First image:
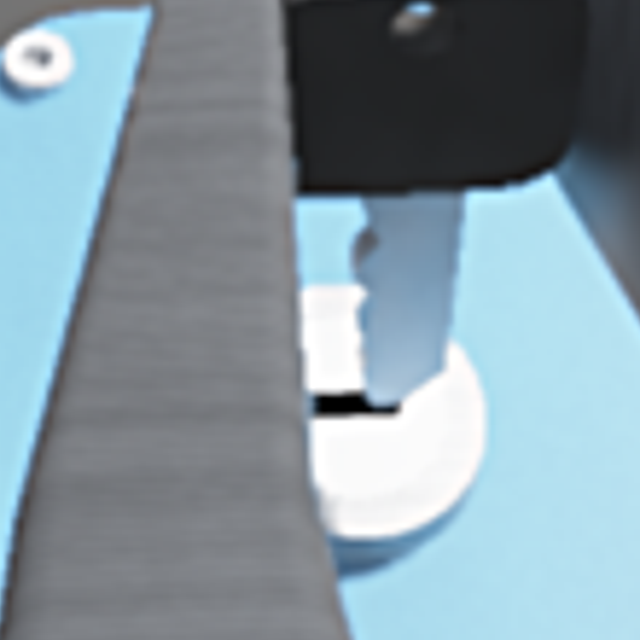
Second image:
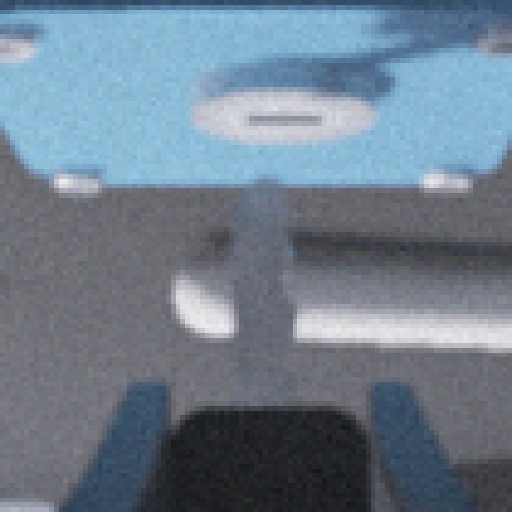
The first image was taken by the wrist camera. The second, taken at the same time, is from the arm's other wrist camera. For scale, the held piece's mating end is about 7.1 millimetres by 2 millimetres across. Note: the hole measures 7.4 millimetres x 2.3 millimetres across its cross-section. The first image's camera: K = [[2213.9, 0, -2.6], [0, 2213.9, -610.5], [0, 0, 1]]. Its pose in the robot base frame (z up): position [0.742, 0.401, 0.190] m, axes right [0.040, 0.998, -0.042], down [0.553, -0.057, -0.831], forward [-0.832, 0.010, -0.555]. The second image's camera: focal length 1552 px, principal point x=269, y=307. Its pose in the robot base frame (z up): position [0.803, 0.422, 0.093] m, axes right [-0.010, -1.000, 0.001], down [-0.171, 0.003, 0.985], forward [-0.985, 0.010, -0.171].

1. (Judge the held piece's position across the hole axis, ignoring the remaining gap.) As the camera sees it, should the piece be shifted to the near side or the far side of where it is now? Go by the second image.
the far side
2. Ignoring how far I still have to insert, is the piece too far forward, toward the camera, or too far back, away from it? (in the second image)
It's too far forward.
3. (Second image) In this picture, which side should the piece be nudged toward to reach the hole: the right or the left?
It should be nudged toward the right.
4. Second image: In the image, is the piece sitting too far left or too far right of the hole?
Left
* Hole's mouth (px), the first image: x=348, y=404
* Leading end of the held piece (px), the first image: x=386, y=388
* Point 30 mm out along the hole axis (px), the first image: x=371, y=119
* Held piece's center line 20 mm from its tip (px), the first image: x=403, y=195
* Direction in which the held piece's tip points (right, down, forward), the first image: [0.05, 0.83, 0.56]
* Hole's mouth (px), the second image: x=283, y=118
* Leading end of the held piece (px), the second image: x=267, y=179
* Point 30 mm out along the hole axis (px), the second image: x=284, y=418
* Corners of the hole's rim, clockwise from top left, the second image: x=246, y=115, x=321, y=114, x=320, y=121, x=246, y=122
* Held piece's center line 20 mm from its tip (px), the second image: x=268, y=385
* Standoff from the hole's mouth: 7.2 mm
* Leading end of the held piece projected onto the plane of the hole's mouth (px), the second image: x=267, y=108
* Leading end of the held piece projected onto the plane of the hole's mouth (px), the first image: x=380, y=450
